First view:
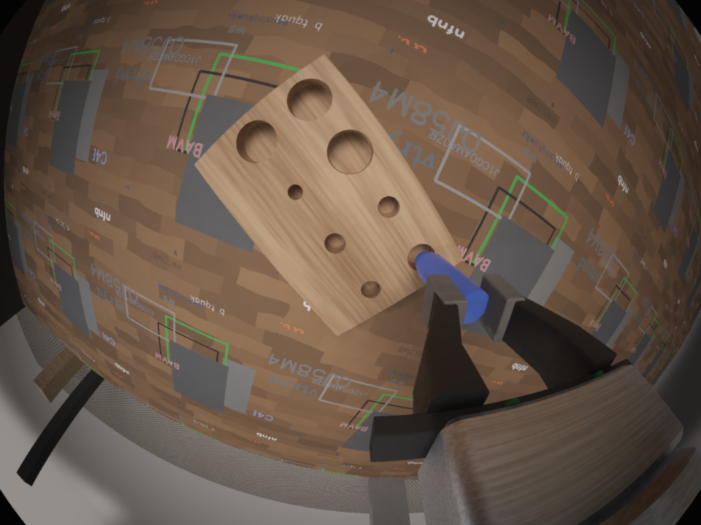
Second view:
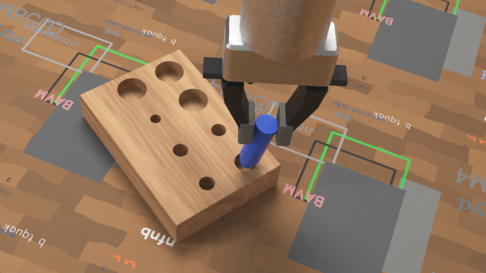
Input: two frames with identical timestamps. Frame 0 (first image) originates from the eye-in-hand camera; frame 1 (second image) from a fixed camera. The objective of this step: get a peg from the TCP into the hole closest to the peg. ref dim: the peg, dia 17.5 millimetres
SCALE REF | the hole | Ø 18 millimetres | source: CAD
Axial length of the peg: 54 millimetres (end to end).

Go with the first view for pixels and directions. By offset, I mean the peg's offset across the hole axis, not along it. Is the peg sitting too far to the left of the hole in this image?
No

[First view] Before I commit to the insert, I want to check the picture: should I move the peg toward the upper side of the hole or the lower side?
Move it toward the upper side in the picture.

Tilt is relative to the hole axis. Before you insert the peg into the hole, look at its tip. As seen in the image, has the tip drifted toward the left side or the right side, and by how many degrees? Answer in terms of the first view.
The left side, 11 degrees

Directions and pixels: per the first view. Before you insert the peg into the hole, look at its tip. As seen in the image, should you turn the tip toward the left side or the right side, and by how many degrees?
The right side, 11 degrees

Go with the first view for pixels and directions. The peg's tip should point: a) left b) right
b
